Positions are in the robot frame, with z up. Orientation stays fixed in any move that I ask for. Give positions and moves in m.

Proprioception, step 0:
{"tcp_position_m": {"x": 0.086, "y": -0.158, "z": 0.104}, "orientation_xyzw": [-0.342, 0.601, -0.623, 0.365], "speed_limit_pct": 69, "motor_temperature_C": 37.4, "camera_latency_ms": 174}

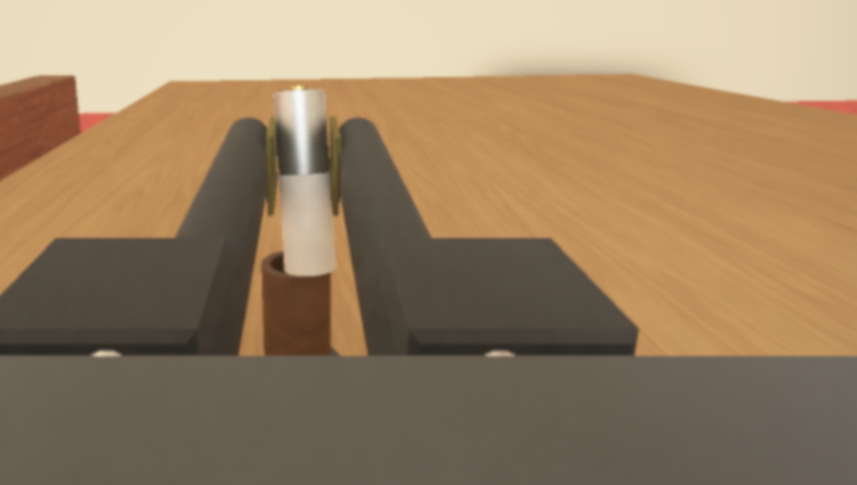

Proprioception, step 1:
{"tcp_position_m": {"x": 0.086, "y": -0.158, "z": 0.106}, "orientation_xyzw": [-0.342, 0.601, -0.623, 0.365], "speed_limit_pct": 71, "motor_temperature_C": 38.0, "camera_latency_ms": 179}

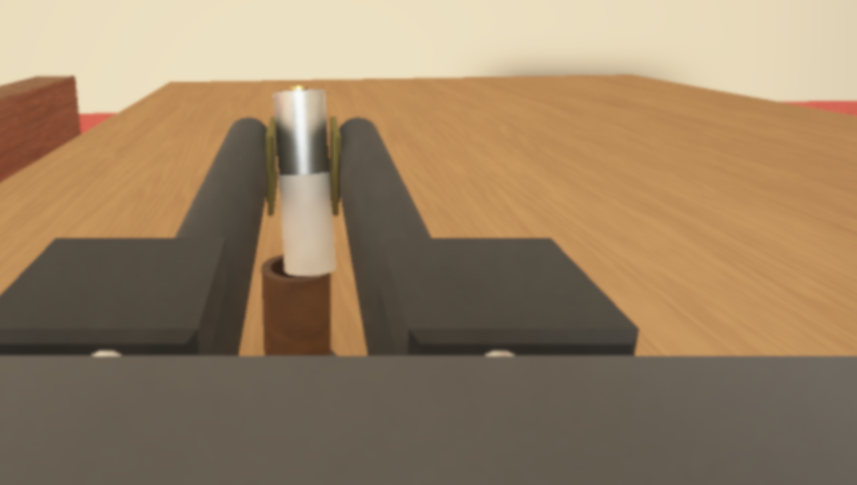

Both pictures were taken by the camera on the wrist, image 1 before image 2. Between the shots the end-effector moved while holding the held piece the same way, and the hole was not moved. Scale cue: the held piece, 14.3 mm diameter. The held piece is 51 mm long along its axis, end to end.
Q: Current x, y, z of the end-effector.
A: {"x": 0.086, "y": -0.158, "z": 0.106}
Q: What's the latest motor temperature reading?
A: 38.0 C
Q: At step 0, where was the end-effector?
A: {"x": 0.086, "y": -0.158, "z": 0.104}
